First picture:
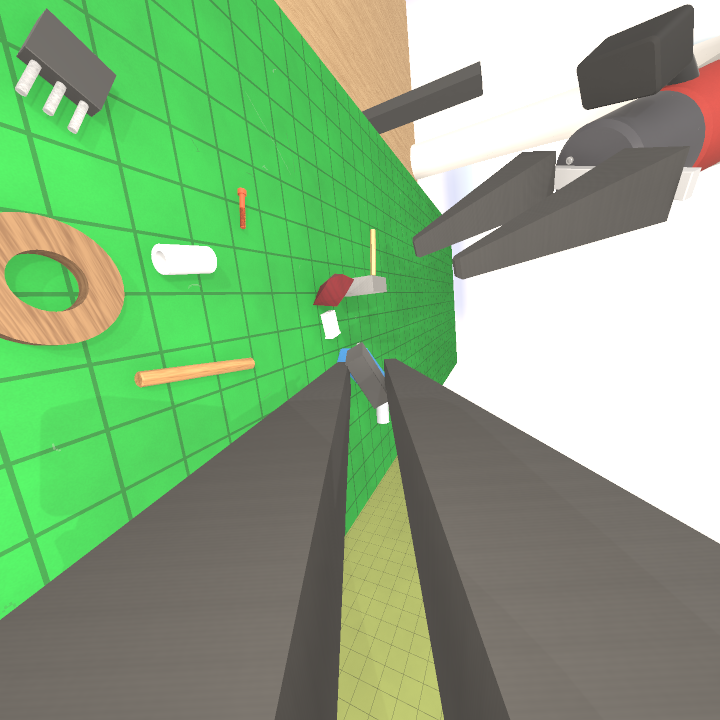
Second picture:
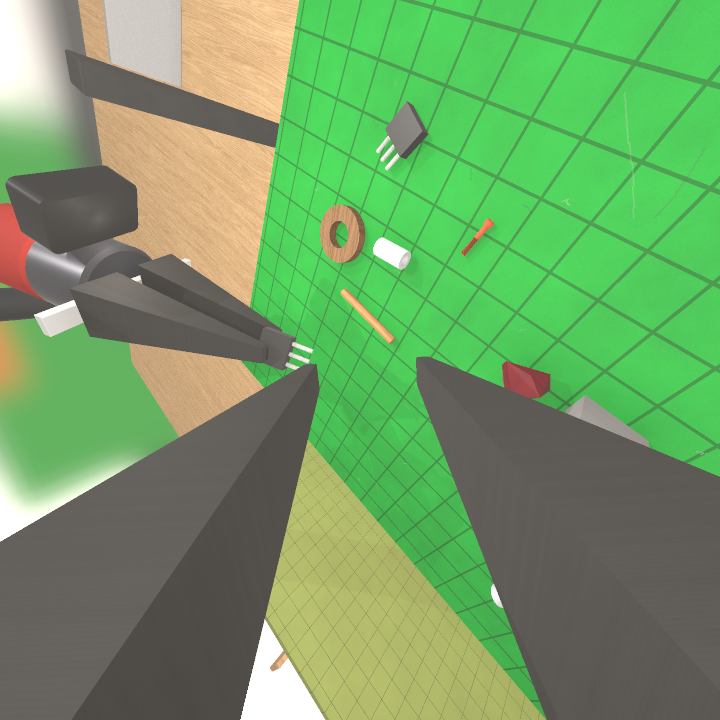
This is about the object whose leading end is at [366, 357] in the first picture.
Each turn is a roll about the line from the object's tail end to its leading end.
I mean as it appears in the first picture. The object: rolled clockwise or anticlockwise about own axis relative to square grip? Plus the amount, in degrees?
27° anticlockwise
